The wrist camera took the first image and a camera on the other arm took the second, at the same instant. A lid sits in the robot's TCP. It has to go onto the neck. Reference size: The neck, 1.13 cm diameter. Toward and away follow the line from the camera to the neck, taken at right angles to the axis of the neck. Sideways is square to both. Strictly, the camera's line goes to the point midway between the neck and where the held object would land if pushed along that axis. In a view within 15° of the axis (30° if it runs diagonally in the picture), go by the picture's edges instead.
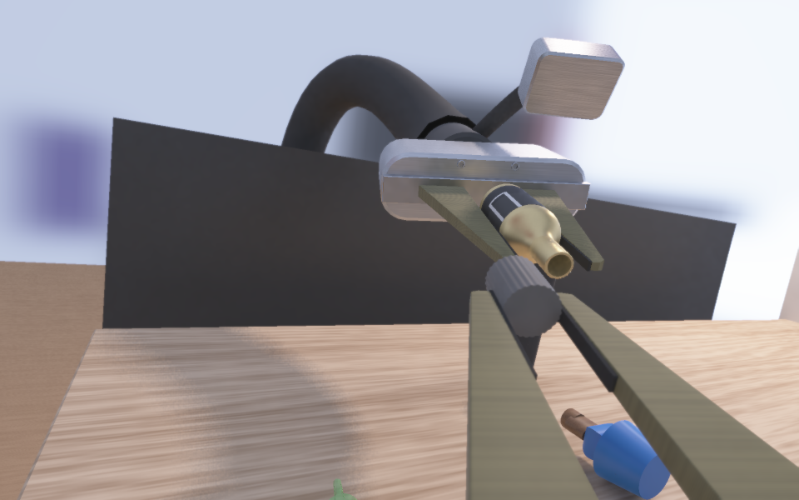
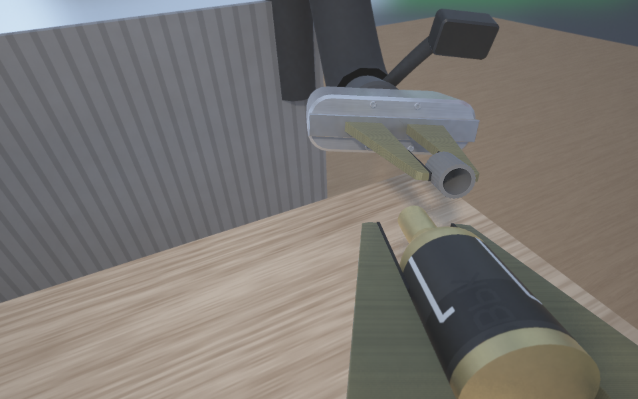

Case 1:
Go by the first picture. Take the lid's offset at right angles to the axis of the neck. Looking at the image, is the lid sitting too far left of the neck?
Yes
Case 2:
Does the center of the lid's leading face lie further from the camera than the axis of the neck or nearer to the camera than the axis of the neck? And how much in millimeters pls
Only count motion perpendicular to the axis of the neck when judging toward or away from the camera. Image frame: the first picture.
23.6 mm nearer
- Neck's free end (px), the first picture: (559, 265)
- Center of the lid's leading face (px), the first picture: (511, 279)
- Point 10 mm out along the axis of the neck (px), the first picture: (570, 276)
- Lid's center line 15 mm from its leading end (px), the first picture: (526, 302)
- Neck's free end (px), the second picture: (412, 218)
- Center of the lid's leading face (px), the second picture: (457, 181)
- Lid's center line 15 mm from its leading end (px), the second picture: (444, 171)
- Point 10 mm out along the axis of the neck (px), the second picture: (404, 207)
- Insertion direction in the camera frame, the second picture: [0.04, 0.41, -0.91]
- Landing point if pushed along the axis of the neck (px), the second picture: (484, 206)
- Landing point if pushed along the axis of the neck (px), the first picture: (490, 248)
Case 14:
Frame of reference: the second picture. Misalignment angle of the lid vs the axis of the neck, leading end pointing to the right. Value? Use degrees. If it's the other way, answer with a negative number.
0
